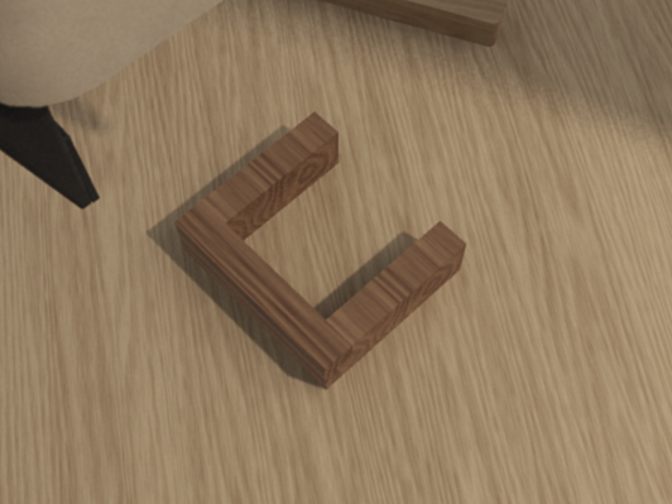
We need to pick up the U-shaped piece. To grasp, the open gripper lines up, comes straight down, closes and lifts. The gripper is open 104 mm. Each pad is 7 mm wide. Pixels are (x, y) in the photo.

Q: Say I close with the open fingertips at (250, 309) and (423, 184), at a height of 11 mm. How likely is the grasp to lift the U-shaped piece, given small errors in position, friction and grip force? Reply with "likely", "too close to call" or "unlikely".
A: too close to call
